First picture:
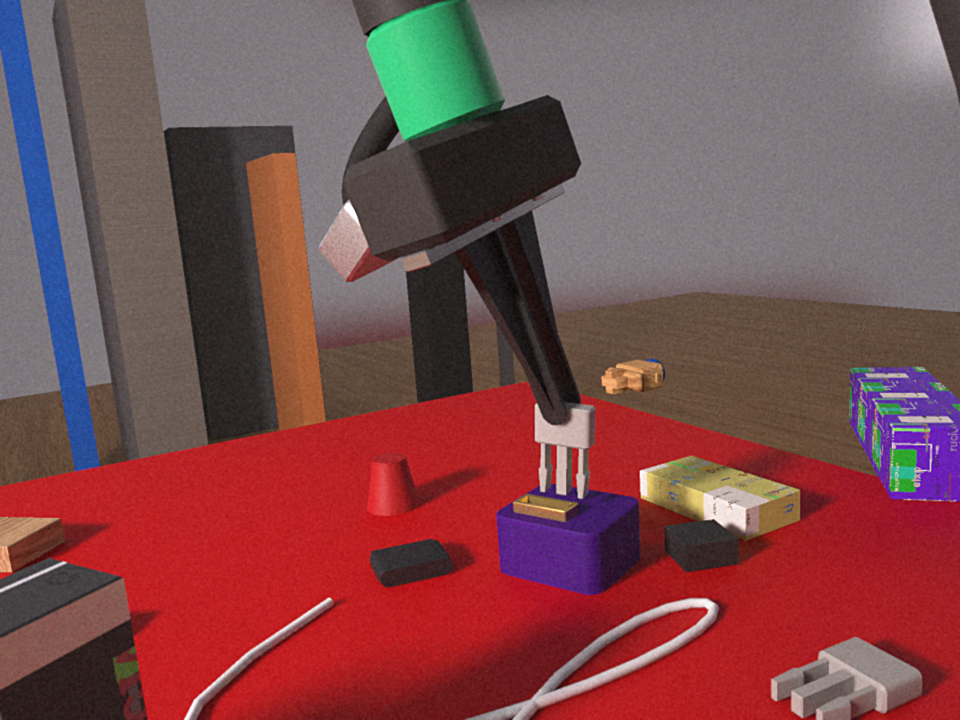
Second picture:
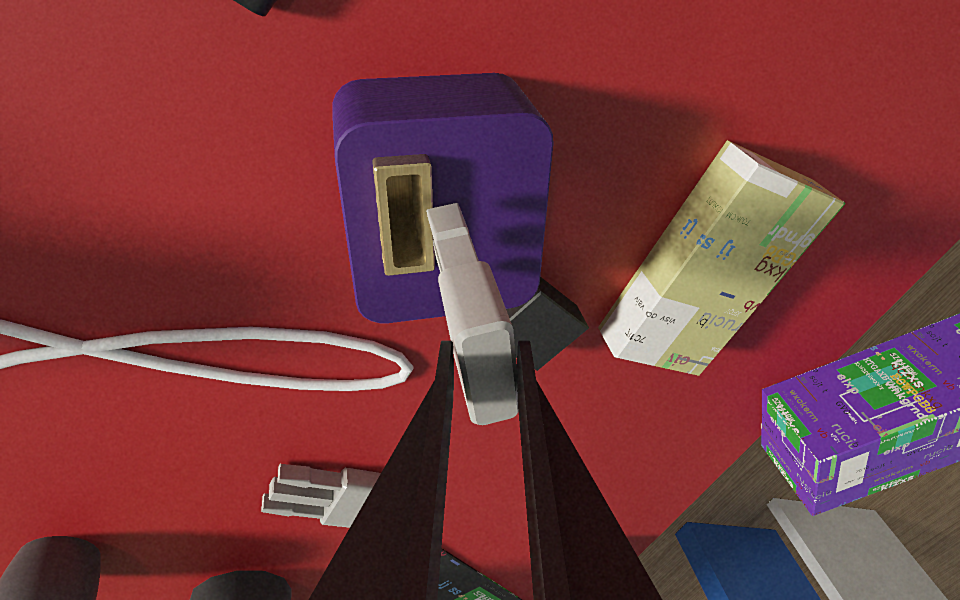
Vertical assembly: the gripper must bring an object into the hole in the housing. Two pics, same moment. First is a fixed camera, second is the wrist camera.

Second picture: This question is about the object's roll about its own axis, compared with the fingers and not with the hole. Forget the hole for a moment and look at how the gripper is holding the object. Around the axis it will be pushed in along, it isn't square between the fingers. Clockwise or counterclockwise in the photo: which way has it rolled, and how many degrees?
counterclockwise, 6 degrees
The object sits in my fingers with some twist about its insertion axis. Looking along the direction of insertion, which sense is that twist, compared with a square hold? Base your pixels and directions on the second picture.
Counterclockwise
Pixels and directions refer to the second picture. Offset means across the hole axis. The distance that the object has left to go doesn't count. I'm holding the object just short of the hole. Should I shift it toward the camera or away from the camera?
I should shift it toward the camera.
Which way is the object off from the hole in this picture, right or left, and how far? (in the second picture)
Right, 8.3 mm
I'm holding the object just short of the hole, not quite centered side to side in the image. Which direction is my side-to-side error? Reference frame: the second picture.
Rightward.
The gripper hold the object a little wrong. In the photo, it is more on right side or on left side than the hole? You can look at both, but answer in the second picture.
Right side
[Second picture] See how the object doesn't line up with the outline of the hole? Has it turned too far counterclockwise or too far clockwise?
counterclockwise
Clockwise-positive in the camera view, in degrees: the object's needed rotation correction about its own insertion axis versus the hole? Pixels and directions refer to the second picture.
8°
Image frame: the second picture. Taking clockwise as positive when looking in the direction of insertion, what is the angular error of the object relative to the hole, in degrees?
-8°
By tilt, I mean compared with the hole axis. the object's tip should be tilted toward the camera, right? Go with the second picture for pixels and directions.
no
